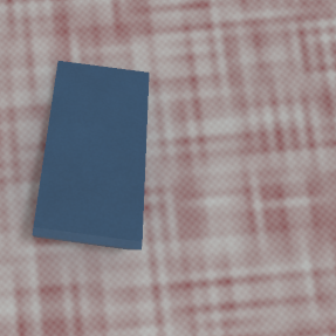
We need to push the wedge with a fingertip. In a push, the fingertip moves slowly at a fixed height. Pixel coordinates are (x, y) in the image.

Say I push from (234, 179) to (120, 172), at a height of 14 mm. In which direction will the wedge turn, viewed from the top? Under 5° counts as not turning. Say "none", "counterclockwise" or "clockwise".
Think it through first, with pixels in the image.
In the image, it goes mostly left.
The center of mass is at (91, 174).
The push's line passes through the center of mass.
Pushing left, through the center of mass, slides it with almost no turn.
Answer: none
